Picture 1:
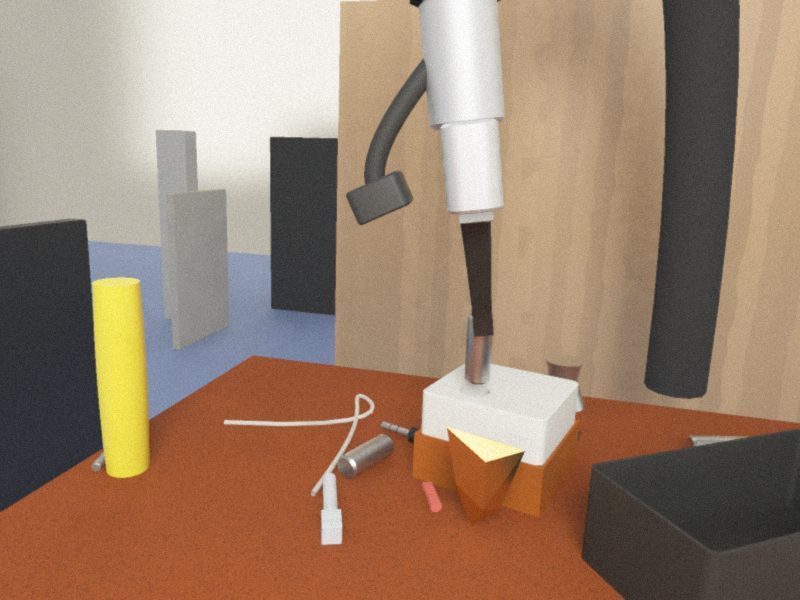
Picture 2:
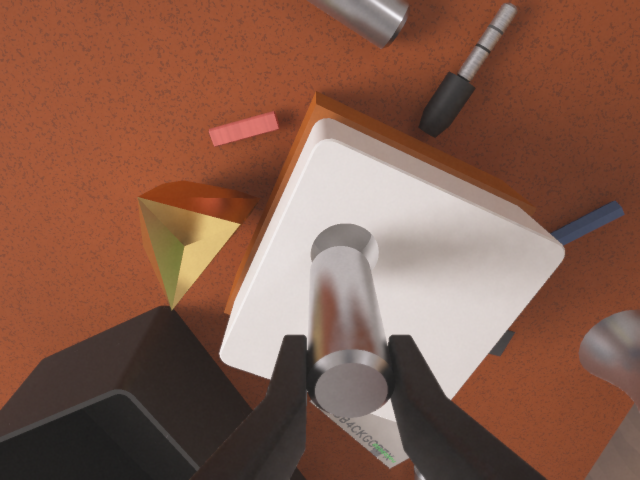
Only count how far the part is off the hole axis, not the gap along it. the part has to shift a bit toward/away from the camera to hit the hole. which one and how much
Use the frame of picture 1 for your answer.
away, 2 mm
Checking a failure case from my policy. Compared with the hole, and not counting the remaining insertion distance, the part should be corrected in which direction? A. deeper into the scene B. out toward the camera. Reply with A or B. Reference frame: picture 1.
A
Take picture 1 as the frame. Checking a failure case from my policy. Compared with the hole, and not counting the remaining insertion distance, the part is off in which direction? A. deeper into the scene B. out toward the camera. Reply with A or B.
B
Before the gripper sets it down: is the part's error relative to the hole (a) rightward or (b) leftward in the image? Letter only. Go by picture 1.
a
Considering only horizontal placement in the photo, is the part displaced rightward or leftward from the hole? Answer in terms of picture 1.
It's displaced rightward.
